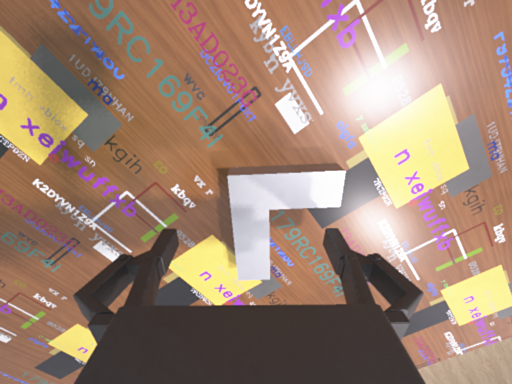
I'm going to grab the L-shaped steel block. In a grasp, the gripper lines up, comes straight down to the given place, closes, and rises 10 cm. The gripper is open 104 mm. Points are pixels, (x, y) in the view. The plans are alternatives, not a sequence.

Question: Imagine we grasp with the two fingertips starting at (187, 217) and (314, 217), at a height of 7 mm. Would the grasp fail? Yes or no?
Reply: No

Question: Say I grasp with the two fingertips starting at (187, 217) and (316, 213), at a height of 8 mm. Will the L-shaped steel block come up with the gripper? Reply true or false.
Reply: true

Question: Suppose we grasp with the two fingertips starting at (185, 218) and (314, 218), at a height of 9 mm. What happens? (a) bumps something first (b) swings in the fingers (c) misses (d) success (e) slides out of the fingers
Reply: d
